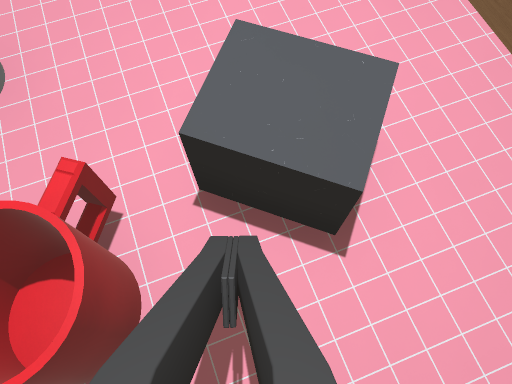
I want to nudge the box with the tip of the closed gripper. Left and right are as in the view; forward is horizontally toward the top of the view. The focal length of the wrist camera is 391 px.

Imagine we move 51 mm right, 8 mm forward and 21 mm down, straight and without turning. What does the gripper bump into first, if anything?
Nothing

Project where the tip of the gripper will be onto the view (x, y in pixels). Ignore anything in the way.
(343, 251)

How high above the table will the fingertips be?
37 mm
